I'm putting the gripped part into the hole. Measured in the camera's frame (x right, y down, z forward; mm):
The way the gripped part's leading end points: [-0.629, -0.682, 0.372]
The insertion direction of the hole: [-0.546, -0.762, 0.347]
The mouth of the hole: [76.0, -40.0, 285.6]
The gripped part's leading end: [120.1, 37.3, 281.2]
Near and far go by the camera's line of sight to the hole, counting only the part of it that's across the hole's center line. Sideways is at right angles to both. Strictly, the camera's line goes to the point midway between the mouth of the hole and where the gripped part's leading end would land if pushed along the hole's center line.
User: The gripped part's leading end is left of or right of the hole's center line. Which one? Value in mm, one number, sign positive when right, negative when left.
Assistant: -16.0
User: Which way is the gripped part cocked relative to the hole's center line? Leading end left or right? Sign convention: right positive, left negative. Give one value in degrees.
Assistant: -7
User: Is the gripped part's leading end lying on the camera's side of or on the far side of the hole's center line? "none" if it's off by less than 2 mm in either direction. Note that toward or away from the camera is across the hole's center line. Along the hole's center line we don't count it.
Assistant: far side
